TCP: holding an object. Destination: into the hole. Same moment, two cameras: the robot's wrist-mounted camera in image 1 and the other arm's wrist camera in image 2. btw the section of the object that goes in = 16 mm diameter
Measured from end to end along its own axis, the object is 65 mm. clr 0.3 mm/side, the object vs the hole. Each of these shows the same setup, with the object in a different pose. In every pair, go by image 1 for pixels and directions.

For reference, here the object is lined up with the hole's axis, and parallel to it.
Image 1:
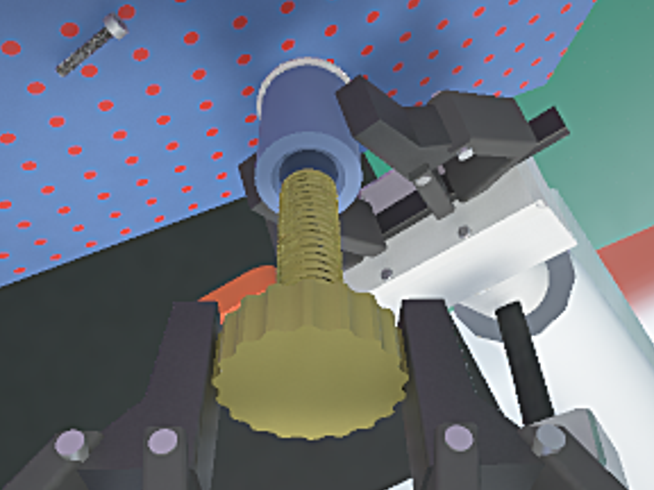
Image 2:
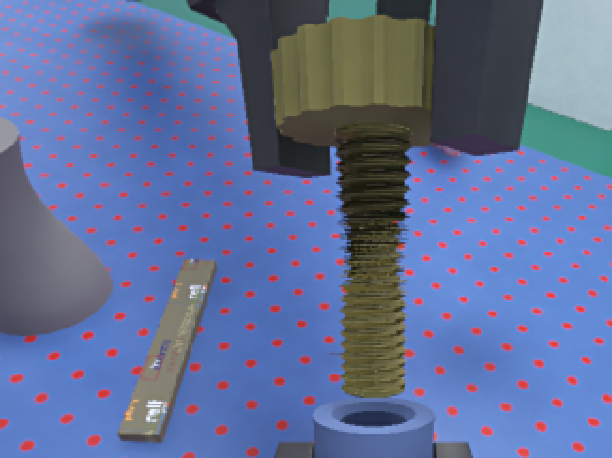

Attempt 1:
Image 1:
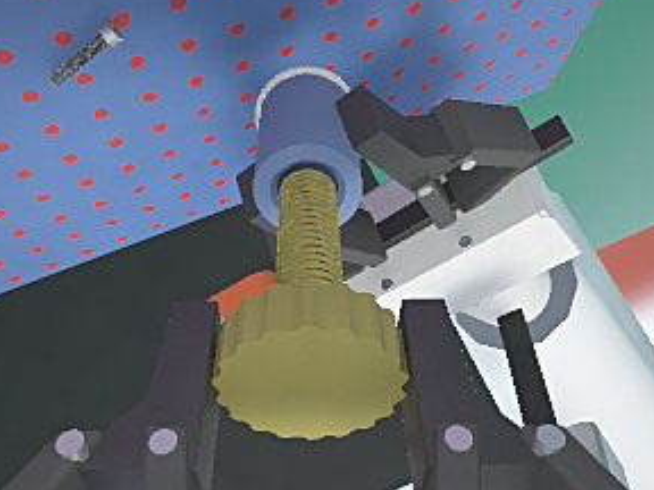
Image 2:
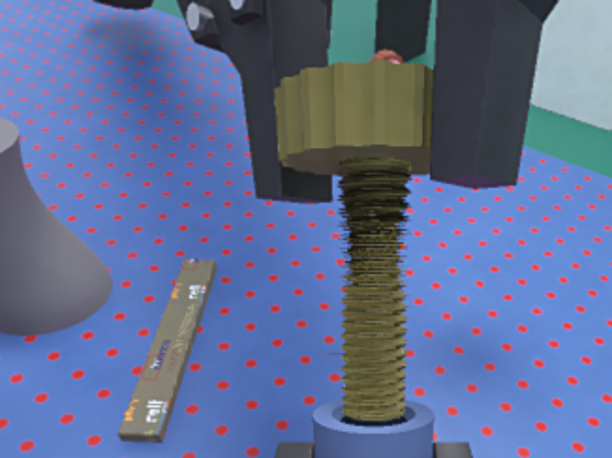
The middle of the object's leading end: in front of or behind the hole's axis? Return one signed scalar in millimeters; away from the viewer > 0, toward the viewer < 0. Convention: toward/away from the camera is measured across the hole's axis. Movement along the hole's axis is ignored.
0
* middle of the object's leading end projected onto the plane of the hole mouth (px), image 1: [307, 192]
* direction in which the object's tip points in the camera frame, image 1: [-0.02, -0.74, 0.68]

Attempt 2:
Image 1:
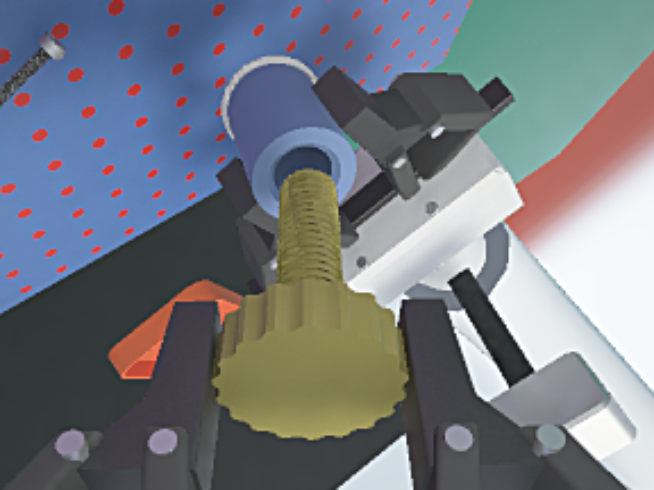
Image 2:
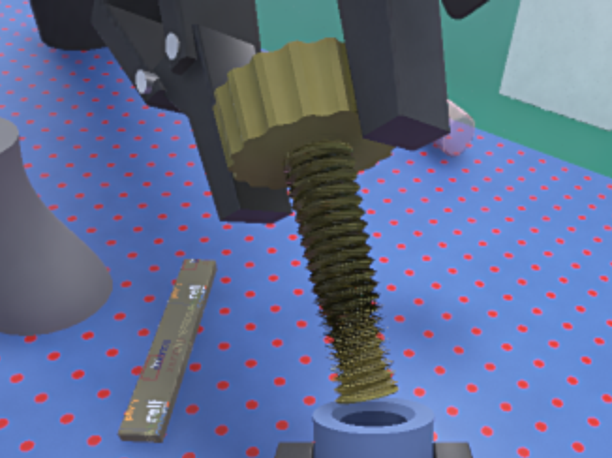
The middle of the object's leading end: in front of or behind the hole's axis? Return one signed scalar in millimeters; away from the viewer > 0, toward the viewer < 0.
+2
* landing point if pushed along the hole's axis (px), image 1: [304, 183]
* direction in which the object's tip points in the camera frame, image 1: [-0.01, -0.74, 0.68]

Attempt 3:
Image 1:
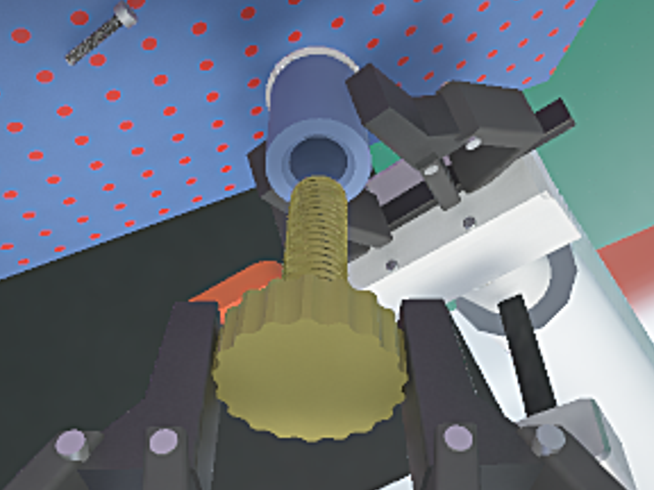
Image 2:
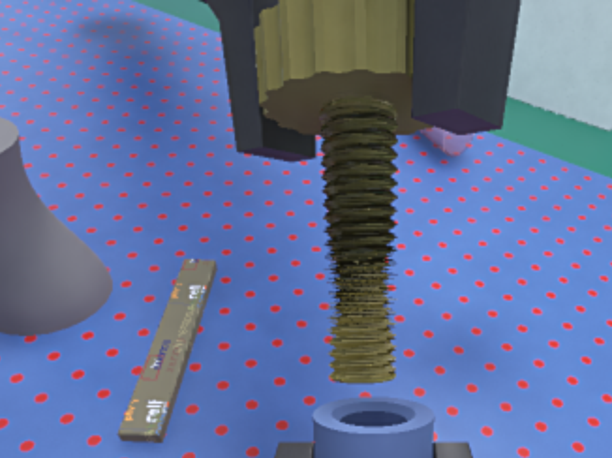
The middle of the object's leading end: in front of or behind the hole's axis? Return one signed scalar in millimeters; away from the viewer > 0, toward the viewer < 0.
+4
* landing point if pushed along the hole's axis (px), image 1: [318, 178]
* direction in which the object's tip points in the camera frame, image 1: [0.04, -0.71, 0.71]

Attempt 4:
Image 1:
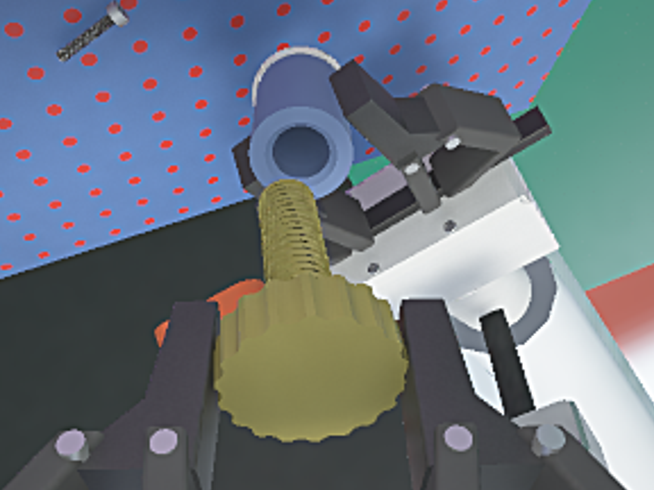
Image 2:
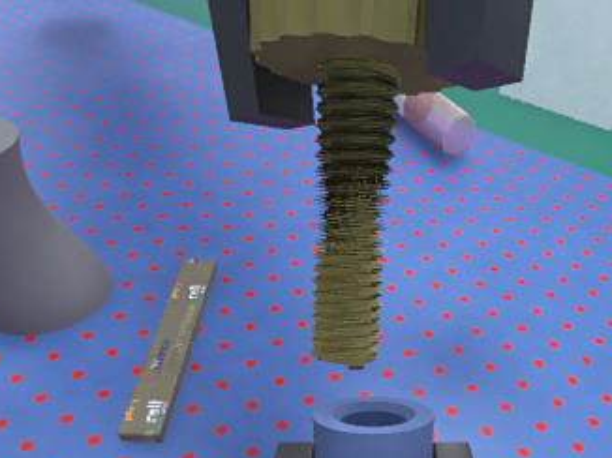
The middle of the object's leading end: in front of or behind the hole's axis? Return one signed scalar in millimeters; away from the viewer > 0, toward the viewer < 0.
+6
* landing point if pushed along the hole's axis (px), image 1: [287, 174]
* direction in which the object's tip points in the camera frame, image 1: [-0.11, -0.69, 0.72]

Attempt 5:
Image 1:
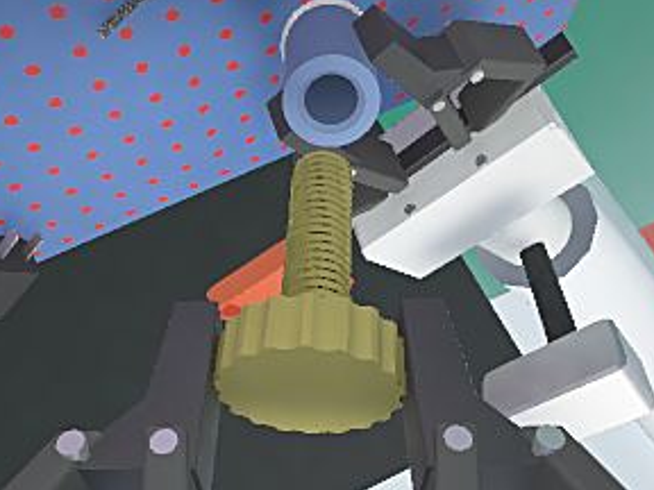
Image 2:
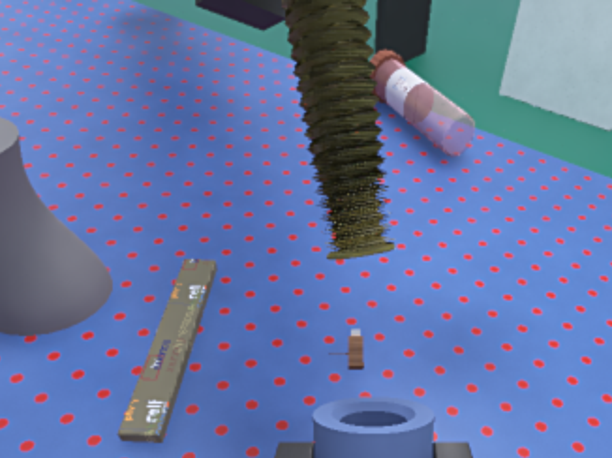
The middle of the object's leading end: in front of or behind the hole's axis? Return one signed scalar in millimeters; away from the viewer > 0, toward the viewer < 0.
0
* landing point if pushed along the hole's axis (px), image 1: [320, 104]
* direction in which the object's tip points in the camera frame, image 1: [0.05, -0.82, 0.57]
